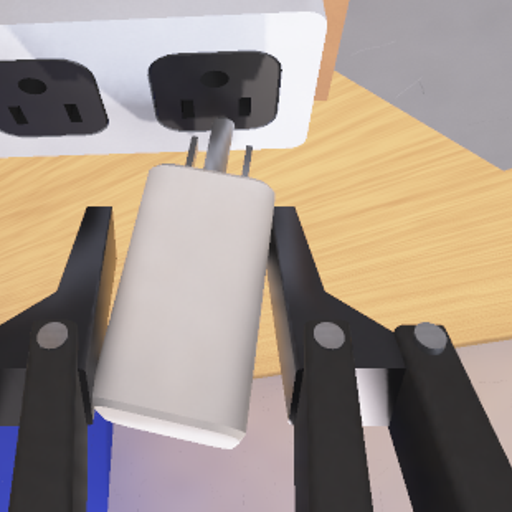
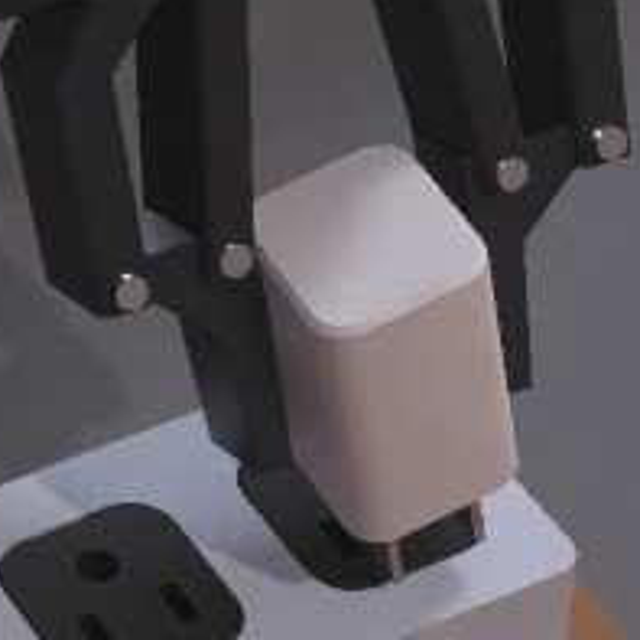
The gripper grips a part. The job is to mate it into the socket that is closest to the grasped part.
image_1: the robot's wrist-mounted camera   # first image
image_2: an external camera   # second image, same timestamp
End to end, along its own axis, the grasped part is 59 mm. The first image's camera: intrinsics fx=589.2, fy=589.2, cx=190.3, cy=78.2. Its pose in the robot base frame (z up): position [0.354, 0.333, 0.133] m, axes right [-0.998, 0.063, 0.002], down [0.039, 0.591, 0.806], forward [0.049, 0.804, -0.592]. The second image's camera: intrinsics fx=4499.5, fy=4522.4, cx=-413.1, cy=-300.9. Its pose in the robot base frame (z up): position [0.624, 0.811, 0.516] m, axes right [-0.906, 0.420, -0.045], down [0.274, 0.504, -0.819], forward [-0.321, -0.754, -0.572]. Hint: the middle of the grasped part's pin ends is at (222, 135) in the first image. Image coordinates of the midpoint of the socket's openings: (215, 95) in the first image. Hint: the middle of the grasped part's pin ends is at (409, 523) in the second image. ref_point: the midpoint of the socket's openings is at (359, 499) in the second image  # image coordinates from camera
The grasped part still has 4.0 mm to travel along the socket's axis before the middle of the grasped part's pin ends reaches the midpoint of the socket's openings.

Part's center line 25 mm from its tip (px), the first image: (202, 240)
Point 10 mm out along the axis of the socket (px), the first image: (216, 135)
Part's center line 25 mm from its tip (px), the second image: (389, 404)
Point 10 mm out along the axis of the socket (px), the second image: (363, 447)
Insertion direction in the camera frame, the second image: [0.04, 0.82, 0.57]
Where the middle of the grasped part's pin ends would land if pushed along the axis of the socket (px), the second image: (408, 544)
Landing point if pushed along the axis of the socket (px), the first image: (222, 120)
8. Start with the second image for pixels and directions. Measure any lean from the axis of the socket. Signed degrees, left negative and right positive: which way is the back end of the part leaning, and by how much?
-9°
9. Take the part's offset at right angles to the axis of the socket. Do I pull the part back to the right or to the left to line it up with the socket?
left
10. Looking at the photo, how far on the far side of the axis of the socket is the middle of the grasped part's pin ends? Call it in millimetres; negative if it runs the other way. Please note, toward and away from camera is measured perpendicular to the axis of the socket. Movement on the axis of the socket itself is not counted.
-7.6
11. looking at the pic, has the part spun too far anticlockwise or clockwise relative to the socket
clockwise
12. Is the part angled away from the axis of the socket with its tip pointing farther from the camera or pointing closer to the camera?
Farther
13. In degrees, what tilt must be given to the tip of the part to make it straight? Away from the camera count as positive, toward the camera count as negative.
-7°
